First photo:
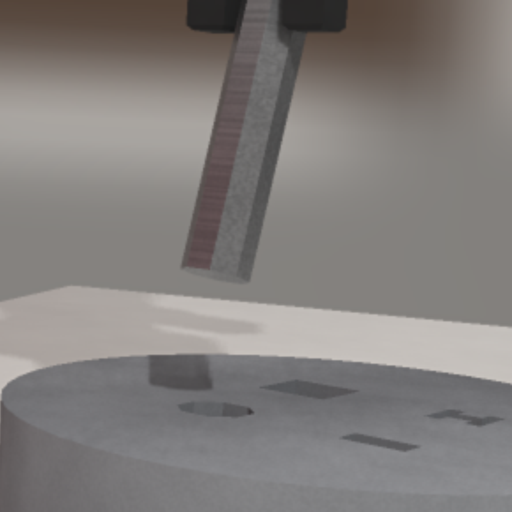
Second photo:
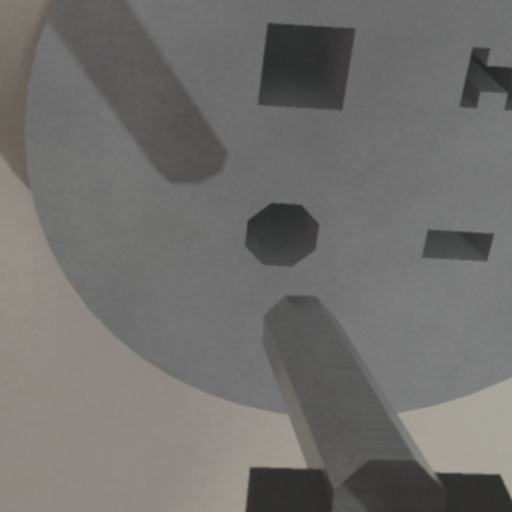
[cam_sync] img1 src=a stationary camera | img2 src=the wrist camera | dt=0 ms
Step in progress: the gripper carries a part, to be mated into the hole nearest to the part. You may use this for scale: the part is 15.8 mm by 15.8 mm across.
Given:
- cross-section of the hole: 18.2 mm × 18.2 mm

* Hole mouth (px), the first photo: (215,409)
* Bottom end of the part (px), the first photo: (214,275)
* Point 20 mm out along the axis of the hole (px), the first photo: (221,328)
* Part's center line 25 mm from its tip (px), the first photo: (238,173)
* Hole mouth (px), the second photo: (281,235)
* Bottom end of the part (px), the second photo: (298,330)
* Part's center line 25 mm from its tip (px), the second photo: (322,378)
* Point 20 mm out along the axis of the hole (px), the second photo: (293,279)
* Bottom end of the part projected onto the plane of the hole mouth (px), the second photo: (279,250)
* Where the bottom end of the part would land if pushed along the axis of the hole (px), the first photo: (204,411)
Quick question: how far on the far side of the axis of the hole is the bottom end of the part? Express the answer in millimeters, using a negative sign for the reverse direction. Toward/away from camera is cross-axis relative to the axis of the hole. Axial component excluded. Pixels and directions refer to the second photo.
4.2
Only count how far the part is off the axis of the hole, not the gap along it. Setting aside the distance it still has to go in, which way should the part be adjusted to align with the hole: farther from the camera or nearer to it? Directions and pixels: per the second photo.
Nearer
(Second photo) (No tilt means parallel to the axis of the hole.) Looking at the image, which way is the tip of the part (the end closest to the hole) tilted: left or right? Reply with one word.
left
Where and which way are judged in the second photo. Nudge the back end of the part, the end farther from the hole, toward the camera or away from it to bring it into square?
Away from it
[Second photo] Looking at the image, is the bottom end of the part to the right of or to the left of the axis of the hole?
Left
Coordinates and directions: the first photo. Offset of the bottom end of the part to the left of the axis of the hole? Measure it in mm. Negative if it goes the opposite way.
2.5
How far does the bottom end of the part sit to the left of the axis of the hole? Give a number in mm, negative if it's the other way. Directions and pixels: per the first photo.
2.5
